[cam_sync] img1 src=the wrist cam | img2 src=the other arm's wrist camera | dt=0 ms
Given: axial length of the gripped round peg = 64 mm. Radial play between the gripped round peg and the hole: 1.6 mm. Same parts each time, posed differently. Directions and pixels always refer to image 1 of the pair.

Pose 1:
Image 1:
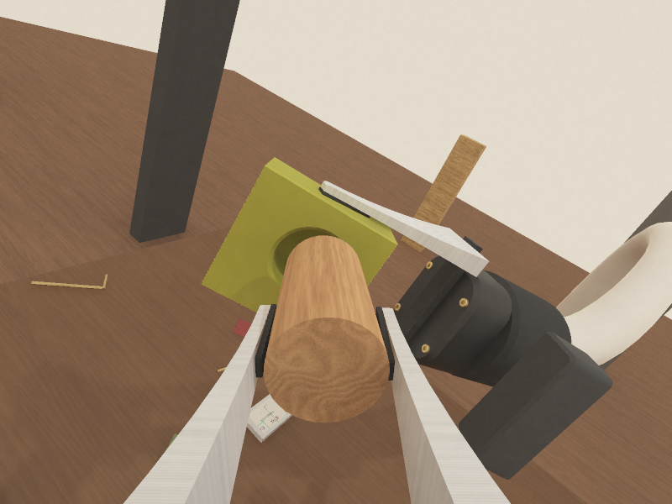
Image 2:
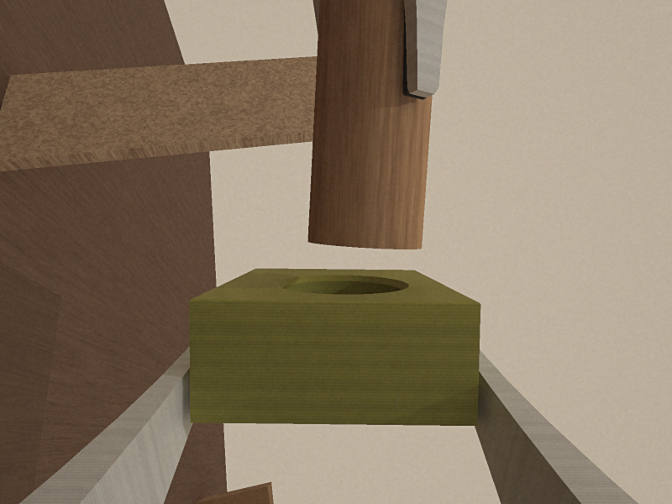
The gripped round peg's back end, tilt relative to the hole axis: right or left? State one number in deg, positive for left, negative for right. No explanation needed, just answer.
-2
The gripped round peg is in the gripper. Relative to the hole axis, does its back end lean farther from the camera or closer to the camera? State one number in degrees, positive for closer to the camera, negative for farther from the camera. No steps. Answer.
+2
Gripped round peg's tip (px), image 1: [323, 271]

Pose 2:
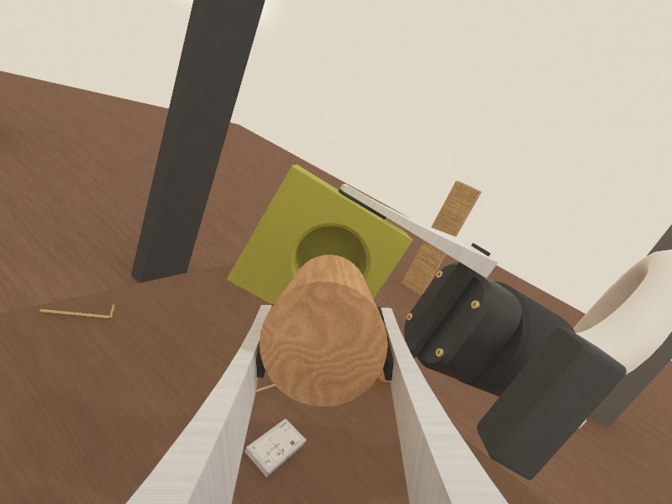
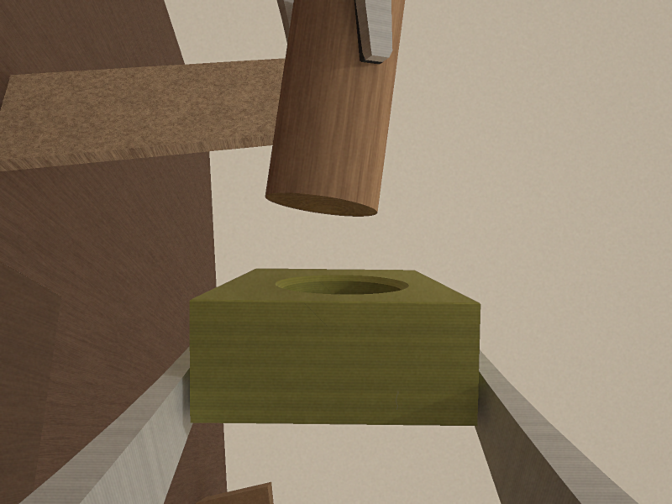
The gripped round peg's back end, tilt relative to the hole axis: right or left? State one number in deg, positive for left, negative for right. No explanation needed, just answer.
+1
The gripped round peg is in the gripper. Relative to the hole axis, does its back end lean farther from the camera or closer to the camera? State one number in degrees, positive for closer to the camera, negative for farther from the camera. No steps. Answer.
+9
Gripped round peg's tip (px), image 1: [329, 291]

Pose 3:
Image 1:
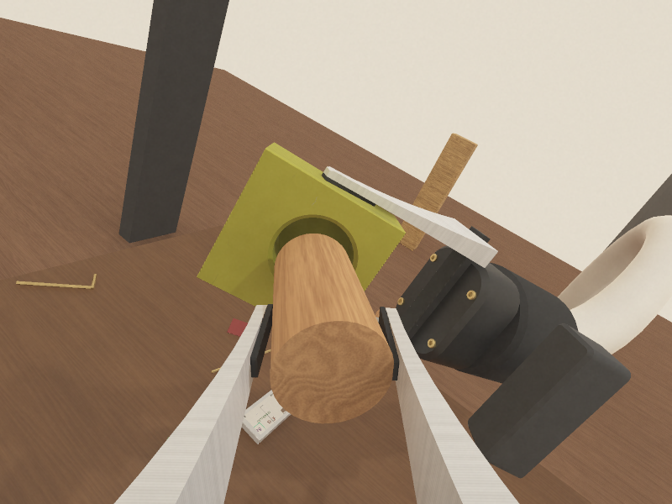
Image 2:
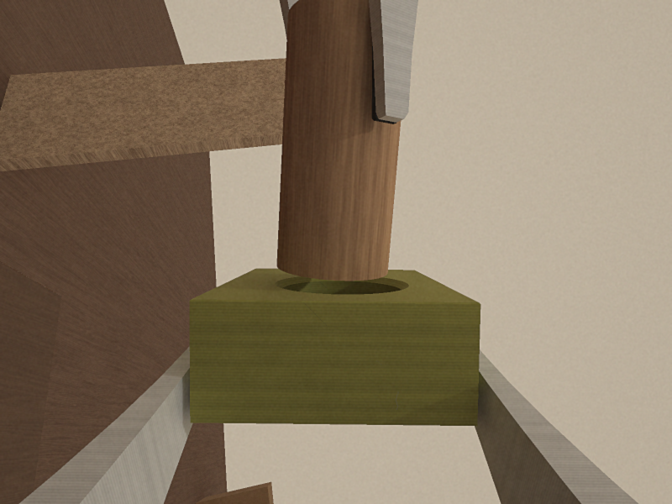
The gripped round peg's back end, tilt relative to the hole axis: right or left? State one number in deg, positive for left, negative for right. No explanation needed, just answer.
-6
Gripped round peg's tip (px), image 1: [312, 269]

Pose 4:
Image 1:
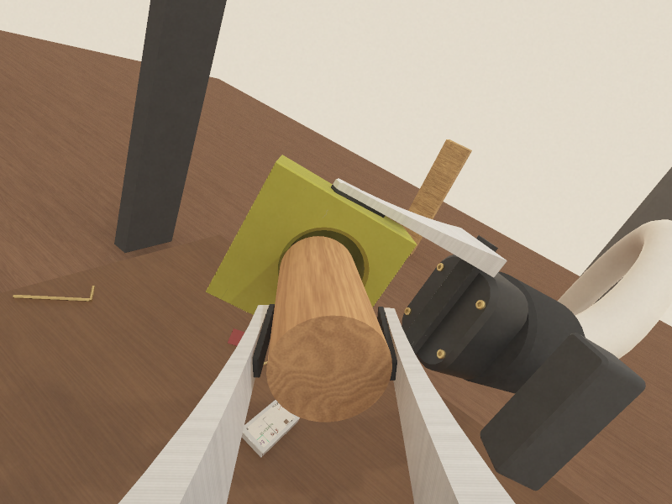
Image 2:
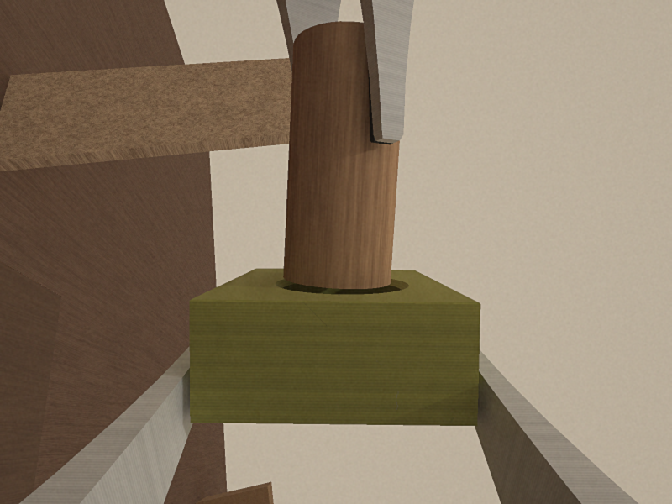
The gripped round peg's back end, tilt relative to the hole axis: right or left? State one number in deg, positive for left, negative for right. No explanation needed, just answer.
-3
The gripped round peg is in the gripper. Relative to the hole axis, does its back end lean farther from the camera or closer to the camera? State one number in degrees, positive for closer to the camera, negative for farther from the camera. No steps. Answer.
+1
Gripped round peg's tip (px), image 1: [317, 272]
